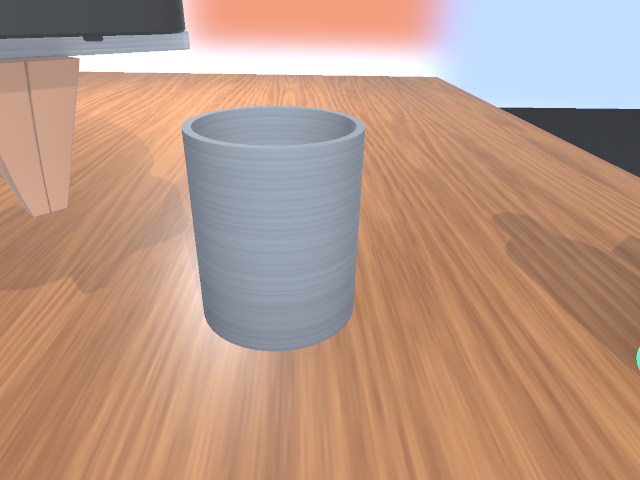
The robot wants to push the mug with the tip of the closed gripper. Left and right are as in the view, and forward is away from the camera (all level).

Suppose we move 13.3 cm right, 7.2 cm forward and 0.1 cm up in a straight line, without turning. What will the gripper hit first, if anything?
The mug
